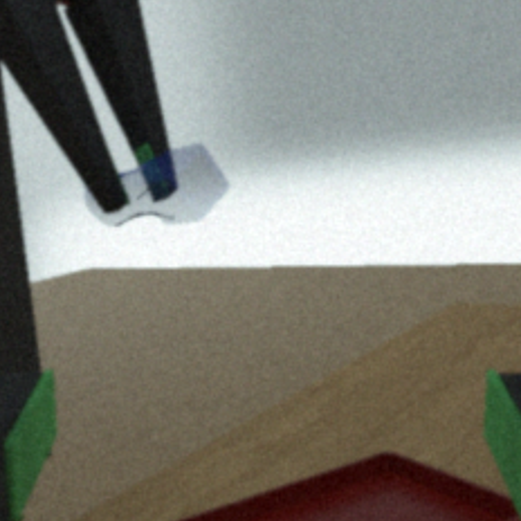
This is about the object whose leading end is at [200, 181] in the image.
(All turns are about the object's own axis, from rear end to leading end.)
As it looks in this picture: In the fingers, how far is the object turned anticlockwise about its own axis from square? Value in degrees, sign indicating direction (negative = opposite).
28
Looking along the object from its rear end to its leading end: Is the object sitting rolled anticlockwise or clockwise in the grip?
Clockwise
